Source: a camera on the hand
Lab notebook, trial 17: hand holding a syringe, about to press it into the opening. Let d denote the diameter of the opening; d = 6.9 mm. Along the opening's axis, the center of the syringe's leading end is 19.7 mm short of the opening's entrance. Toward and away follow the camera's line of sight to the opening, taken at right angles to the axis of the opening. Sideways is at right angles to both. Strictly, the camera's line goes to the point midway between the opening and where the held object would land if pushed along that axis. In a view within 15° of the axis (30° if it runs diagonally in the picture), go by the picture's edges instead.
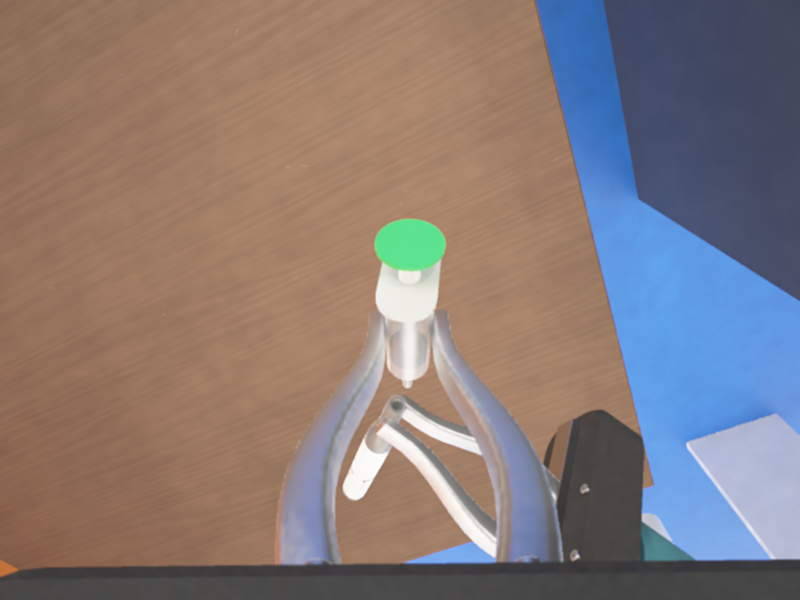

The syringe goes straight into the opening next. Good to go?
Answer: No. Tilt the syringe's tail end 12.0° right and 7.8° away from the camera, pivoting on its leading end. Then slide it straight in.
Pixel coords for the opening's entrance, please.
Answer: (397, 403)
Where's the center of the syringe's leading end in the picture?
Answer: (407, 383)
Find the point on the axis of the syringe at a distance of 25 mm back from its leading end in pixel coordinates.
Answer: (408, 355)
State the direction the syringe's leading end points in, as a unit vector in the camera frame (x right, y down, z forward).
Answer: [0.00, 0.63, 0.78]
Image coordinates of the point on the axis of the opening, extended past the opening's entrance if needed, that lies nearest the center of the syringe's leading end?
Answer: (407, 383)
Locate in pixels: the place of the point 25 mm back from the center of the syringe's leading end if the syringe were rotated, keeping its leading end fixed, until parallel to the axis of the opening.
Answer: (422, 354)
